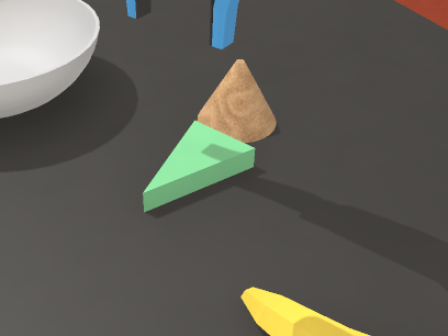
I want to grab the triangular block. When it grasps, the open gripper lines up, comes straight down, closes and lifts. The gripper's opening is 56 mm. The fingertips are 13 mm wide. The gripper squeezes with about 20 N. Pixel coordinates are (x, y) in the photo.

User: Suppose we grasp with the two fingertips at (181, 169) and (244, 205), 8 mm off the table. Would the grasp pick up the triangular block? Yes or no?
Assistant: No
